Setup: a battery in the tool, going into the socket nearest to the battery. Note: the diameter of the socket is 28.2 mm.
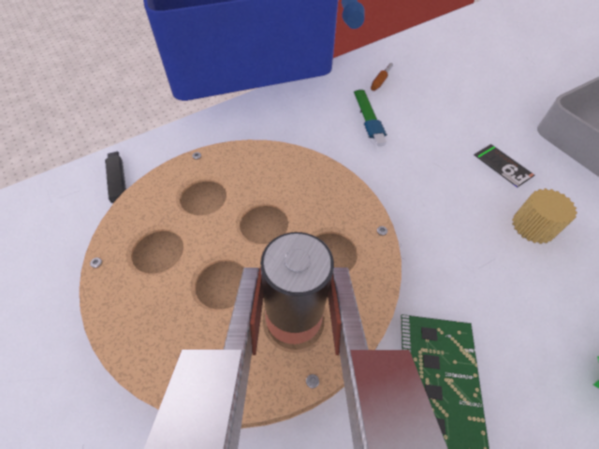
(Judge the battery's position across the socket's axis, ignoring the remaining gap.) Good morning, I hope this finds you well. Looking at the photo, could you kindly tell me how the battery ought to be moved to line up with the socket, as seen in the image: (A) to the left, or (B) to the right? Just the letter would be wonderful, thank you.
B

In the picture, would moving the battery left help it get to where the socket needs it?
No

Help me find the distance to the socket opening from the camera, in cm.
18.4 cm

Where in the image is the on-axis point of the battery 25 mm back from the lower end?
[295, 292]

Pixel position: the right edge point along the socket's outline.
[324, 318]

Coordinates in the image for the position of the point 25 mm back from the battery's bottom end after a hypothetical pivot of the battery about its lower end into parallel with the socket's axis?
[293, 293]

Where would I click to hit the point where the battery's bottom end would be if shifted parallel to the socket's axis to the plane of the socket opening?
[293, 323]

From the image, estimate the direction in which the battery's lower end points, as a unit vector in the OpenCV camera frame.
[-0.03, 0.59, 0.81]

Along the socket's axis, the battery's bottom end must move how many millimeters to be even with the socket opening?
9.1 mm

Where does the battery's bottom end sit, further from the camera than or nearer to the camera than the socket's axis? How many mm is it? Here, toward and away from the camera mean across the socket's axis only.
1.9 mm nearer

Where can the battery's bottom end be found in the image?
[293, 316]

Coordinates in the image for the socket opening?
[295, 319]
